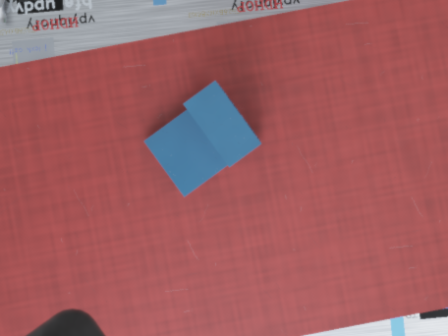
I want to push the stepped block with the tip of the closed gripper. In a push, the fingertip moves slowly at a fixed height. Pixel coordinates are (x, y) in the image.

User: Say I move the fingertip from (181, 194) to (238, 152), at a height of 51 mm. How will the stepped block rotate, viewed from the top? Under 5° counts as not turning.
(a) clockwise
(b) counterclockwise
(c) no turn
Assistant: b
